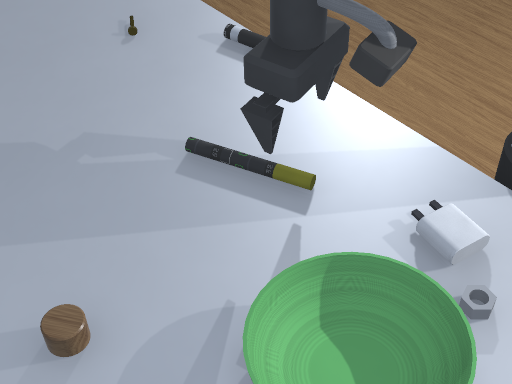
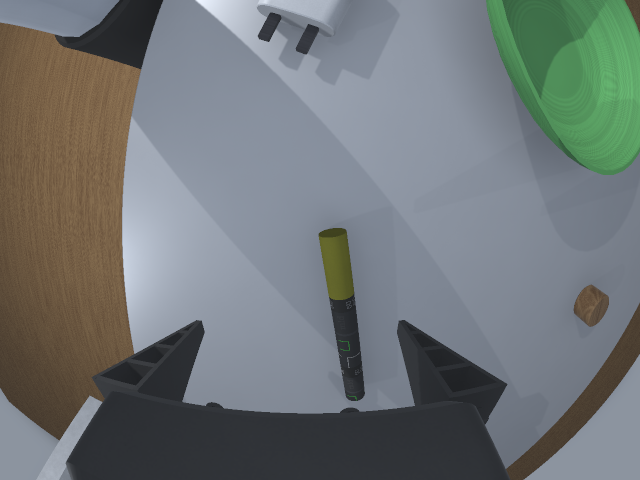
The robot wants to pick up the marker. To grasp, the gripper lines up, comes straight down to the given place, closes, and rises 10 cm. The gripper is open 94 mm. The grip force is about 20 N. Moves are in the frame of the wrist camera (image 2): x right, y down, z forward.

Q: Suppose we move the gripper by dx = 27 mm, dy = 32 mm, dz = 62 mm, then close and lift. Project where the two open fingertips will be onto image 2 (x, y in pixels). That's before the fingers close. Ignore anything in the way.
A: (277, 345) and (408, 341)

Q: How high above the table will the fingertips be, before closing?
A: 8 mm

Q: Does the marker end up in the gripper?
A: Yes.

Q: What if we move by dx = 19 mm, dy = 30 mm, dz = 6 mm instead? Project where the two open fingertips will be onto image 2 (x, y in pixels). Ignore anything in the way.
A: (246, 378) and (424, 372)

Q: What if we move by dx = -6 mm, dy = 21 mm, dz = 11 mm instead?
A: (205, 355) and (379, 357)

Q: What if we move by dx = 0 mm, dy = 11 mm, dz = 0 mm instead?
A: (205, 346) and (396, 347)

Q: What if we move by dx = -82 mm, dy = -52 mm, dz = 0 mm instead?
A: (84, 223) and (223, 216)

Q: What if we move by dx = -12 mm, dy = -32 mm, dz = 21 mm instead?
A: (196, 258) and (367, 257)

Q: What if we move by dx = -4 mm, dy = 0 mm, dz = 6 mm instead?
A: (201, 322) and (387, 323)

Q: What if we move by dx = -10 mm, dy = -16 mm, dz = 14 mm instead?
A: (194, 289) and (372, 289)

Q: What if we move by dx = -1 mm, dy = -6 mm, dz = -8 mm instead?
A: (193, 319) and (400, 319)
